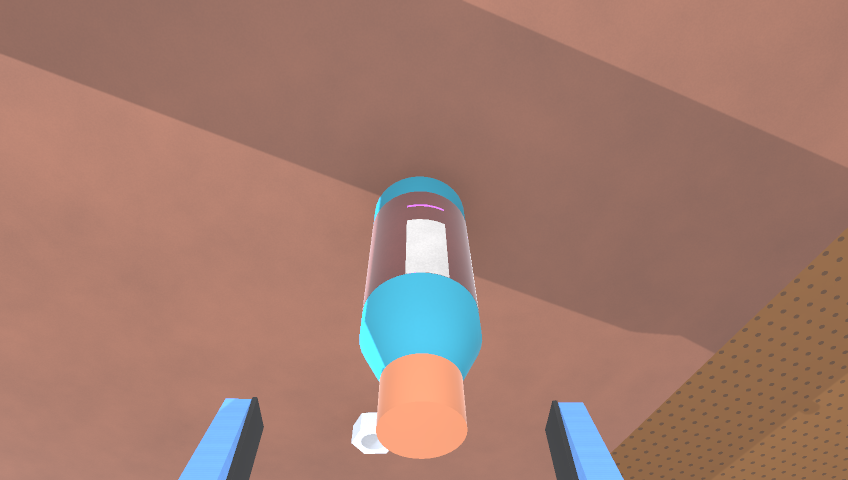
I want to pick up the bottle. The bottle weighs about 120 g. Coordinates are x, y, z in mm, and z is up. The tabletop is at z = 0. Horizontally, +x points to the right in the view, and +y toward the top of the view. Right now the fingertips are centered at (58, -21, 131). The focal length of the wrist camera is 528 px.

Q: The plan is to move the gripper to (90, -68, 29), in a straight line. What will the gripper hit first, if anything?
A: The bottle

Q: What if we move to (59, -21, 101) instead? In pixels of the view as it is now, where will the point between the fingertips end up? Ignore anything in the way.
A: (408, 336)

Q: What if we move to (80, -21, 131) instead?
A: (480, 412)

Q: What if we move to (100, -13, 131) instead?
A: (558, 390)

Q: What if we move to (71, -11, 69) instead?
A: (443, 255)
